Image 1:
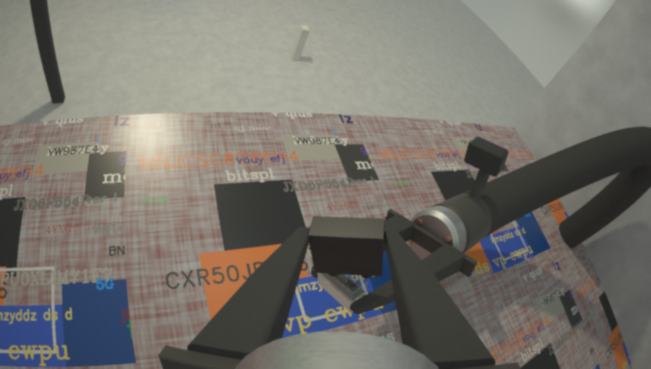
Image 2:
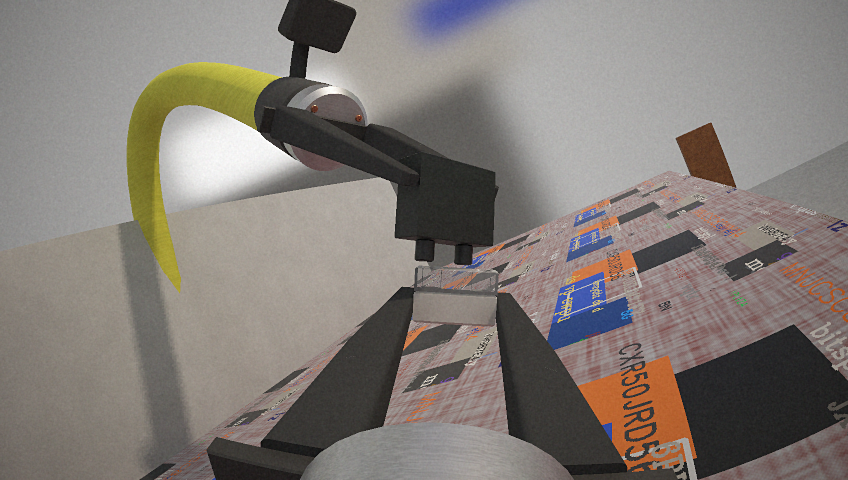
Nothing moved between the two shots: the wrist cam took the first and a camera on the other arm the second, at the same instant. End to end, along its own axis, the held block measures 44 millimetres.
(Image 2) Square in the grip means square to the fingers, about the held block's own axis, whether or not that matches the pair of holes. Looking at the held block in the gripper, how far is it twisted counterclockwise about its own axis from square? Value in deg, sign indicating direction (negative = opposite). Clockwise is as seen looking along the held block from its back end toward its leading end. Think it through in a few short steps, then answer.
Across its leading end, its midline runs from (416, 260) to (469, 265)
Square in the fingers, that would run from (418, 260) to (467, 265)
So it's rolled about 5° clockwise
Final answer: -5
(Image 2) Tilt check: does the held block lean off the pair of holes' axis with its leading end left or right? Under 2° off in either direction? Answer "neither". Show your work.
Leading end at (444, 263)
30 mm back along its center line: (447, 195)
If it were straight, that would be at (447, 194)
The difference has a component of 0.2 px left
At about 2.26 px/mm, that's 0.2 / 2.26 = 0.1 mm
Its back end leans asin(0.1 / 30) = 0° that way
Final answer: neither
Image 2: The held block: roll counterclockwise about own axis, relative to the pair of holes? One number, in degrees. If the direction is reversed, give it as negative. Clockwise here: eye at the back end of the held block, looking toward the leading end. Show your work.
Across its leading end, its midline runs from (416, 260) to (469, 265)
Matched to the pair of holes, that would run from (410, 261) to (478, 264)
So it's rolled about 40° counterclockwise
Final answer: 40
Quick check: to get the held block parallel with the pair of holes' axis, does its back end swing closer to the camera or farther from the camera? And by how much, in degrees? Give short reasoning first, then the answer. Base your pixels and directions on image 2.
If it were straight, the held block would be seen about 86° from end-on
It's seen about 93° from end-on
Its back end leans 93 - 86 = 7° farther from the camera, so its leading end points closer to the camera
Final answer: 7° closer
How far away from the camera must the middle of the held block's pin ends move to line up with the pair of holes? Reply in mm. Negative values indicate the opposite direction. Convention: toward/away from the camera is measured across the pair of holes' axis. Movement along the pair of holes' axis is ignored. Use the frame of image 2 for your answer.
1.9
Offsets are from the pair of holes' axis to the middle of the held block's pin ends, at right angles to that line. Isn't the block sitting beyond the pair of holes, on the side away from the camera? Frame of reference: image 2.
No
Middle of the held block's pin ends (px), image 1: (350, 273)
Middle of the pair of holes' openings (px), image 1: (342, 272)
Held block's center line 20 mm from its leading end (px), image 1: (348, 254)
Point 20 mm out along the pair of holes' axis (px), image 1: (342, 251)
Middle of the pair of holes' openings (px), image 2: (457, 268)
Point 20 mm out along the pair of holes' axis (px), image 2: (459, 223)
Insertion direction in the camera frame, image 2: [-0.05, 1.00, 0.02]
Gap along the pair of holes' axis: 2.4 mm
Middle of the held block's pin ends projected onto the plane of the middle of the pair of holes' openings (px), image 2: (444, 268)
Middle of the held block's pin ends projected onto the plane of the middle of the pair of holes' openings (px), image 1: (349, 275)
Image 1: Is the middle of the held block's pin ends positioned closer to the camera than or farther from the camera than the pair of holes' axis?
Closer
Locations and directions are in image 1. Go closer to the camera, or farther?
Farther.
